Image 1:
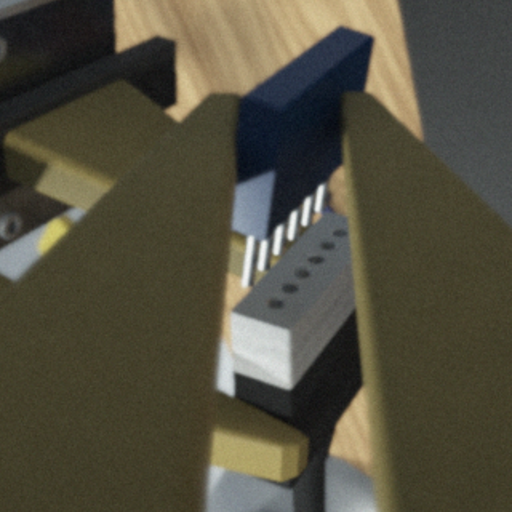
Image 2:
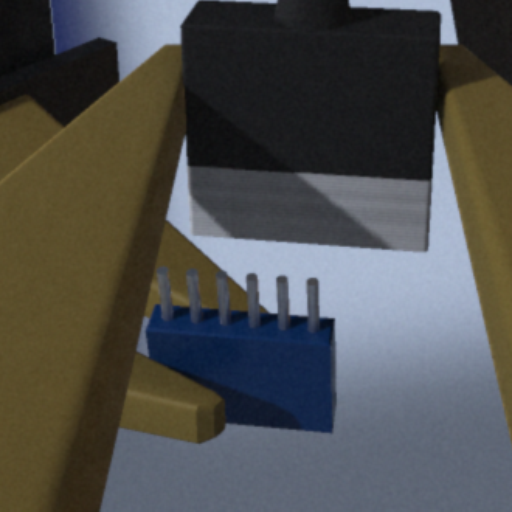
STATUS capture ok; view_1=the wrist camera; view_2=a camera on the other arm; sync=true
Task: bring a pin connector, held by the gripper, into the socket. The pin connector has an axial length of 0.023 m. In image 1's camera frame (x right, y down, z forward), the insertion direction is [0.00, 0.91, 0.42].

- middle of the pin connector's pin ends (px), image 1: [286, 243]
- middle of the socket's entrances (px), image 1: [309, 265]
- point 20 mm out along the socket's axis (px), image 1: [310, 118]
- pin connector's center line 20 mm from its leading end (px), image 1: [310, 86]
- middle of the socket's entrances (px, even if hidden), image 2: [311, 224]
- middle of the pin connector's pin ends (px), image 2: [236, 275]
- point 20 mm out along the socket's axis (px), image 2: [311, 371]
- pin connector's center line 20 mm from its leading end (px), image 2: [246, 397]
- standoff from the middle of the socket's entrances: 8.5 mm
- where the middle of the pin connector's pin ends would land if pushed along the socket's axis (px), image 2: [234, 211]
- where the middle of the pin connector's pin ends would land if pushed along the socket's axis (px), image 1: [286, 306]
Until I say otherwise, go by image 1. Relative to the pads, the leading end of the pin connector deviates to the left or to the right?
left
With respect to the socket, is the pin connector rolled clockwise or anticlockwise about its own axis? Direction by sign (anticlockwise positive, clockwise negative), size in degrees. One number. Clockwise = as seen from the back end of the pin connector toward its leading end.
0
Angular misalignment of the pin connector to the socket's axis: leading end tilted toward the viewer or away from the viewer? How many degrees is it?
away, 3 degrees
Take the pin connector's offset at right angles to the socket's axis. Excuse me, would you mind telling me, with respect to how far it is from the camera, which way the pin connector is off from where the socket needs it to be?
Too near the camera
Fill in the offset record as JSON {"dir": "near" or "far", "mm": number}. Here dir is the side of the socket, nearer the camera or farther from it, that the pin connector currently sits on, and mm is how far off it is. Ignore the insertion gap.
{"dir": "near", "mm": 8.5}
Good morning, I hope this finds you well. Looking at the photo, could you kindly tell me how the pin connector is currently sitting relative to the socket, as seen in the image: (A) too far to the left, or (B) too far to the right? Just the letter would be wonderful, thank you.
A
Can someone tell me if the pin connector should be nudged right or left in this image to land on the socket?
It should be nudged right.
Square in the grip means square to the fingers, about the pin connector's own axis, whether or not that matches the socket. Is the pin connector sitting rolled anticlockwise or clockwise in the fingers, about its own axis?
clockwise
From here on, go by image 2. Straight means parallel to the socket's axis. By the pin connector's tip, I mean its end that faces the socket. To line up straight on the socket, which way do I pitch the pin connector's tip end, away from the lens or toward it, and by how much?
Away from the lens, 8°
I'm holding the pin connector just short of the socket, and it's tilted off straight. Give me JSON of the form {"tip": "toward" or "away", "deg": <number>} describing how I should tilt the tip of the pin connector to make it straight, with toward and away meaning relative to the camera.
{"tip": "away", "deg": 8}
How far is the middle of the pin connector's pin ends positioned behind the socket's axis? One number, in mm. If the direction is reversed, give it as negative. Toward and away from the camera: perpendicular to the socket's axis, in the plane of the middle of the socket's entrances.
+2.9
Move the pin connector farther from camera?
No
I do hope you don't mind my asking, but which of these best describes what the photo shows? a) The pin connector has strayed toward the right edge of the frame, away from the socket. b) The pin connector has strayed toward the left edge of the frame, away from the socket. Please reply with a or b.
b
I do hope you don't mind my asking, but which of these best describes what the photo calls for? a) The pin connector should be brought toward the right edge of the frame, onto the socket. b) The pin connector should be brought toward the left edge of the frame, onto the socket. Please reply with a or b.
a
